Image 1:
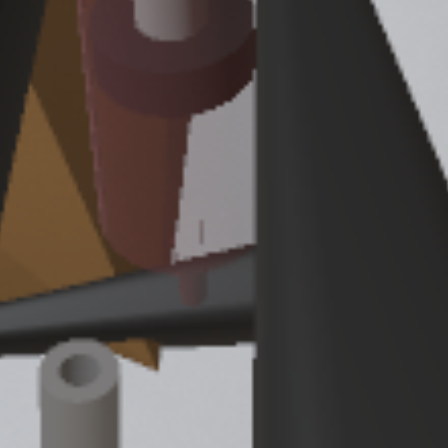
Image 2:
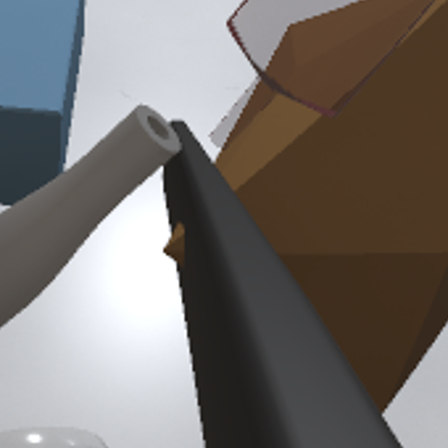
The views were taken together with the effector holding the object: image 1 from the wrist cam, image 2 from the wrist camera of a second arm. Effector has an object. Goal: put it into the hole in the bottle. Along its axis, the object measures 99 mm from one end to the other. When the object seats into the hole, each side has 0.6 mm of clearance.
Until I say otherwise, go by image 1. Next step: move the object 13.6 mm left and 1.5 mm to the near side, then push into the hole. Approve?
No. Tilt the object's rear end 4° right and 5° to the far side, pivoting on its tip. Then make that move, and push it straight in.
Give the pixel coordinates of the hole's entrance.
(79, 370)
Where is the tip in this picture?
(193, 296)
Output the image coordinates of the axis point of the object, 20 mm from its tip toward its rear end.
(183, 168)
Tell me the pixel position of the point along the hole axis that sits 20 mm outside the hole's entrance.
(79, 235)
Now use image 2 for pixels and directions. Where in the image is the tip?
(217, 142)
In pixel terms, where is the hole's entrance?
(158, 128)
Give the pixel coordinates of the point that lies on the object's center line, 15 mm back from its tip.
(285, 64)
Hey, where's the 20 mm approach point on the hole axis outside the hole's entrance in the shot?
(248, 43)
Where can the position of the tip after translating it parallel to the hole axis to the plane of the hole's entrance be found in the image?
(170, 183)
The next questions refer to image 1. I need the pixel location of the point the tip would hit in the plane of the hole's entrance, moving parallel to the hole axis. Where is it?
(191, 359)
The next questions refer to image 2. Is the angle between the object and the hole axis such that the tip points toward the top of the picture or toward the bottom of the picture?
down
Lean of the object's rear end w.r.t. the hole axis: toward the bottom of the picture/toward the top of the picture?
up
